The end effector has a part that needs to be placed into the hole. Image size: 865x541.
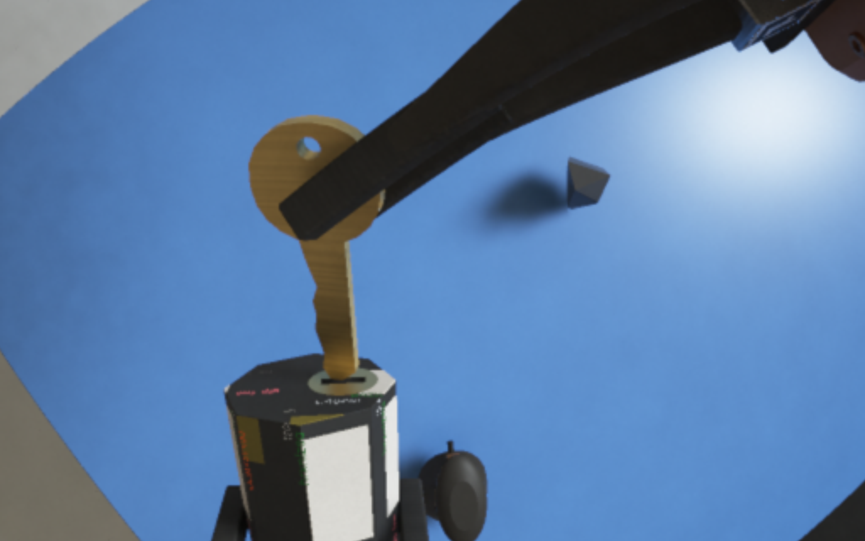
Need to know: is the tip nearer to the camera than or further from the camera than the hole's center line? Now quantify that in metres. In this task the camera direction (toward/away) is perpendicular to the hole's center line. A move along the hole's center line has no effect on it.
0.0013 m further

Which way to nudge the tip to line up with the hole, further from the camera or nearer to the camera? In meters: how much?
0.0013 m nearer

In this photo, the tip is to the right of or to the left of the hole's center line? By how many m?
0.0010 m left

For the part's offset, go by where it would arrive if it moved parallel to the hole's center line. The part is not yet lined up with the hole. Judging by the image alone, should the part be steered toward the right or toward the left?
Toward the right

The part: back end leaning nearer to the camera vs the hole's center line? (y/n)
yes

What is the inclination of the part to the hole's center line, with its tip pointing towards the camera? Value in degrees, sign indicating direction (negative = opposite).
-21

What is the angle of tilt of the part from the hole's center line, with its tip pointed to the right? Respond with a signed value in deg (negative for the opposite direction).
1

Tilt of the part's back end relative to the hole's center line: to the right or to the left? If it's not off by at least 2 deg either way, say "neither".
neither

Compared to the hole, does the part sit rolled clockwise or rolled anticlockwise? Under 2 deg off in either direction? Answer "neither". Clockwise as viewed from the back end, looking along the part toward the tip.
clockwise

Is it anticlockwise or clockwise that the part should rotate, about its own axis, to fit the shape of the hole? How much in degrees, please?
17 deg anticlockwise

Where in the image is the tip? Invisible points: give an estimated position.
(338, 375)

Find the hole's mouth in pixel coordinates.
(343, 380)

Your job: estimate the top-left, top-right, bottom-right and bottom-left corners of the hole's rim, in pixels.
(321, 378), (365, 376), (365, 382), (320, 384)

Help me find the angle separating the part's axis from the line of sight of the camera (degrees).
46

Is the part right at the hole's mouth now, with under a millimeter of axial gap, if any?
yes

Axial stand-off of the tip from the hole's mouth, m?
0.0007 m

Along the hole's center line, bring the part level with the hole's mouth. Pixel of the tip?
(338, 378)

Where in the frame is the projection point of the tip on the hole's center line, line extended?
(342, 377)
